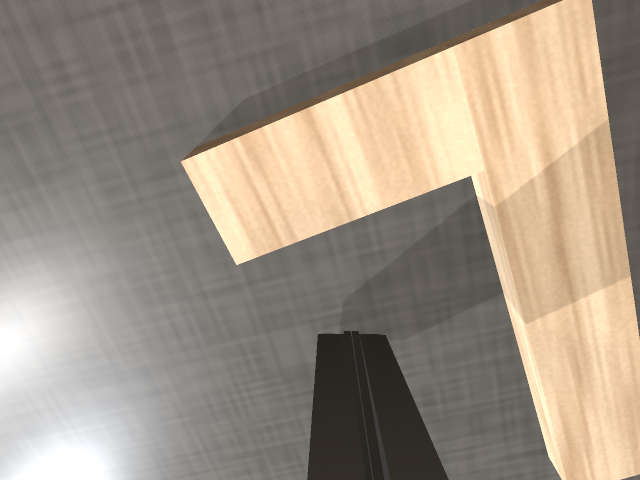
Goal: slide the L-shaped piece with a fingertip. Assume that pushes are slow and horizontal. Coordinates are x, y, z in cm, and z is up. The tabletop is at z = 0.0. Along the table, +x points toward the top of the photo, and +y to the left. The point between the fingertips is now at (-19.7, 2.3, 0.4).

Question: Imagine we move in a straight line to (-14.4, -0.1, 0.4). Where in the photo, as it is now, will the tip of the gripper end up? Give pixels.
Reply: (500, 84)

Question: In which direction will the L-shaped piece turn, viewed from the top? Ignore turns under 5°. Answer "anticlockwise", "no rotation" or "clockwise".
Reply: clockwise
